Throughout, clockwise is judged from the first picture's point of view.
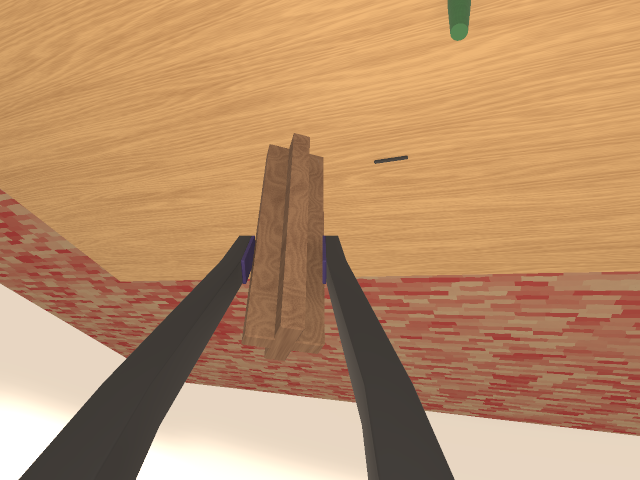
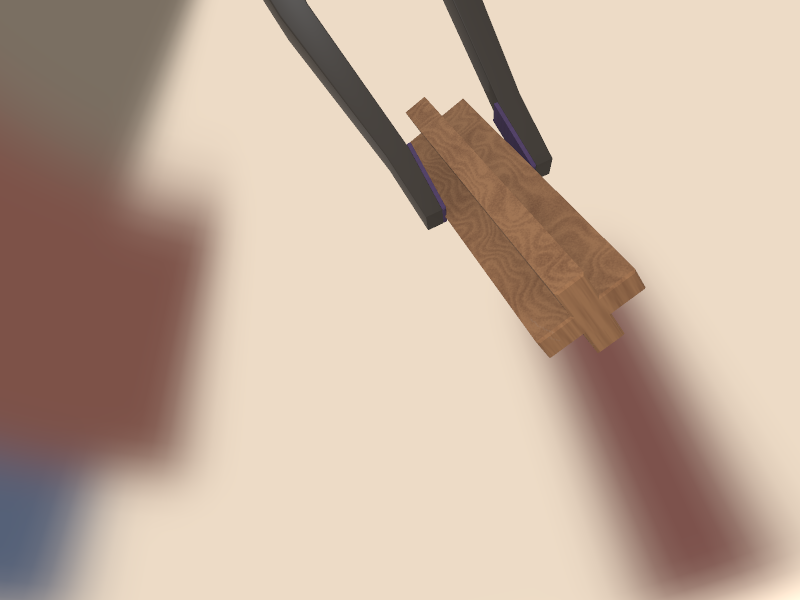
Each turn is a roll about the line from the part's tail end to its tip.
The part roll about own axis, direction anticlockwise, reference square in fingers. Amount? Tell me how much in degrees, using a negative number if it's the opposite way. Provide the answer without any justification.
-17
